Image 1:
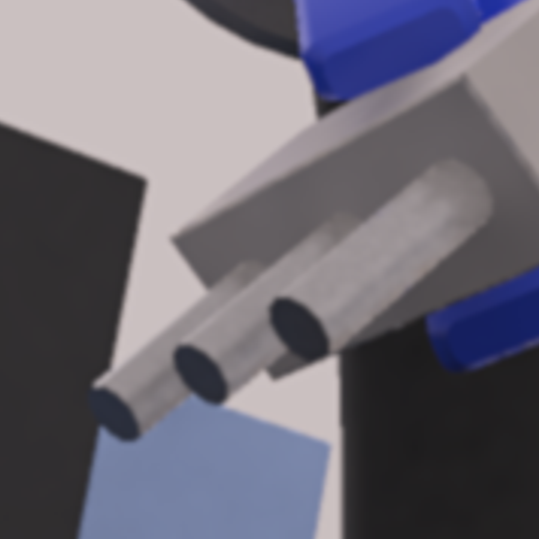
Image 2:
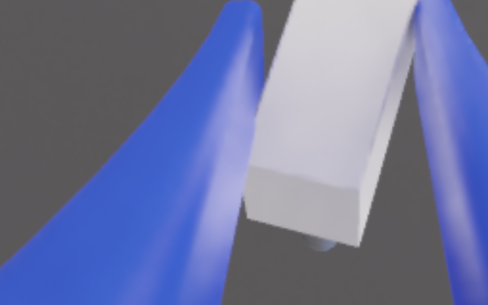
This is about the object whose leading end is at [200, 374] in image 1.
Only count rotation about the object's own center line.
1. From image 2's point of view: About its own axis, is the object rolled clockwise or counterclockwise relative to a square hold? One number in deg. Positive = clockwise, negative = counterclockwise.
16
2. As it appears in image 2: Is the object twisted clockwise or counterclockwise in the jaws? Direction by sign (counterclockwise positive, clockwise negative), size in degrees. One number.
-16
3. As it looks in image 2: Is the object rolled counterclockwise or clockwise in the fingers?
Clockwise
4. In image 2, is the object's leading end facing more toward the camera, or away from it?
Away
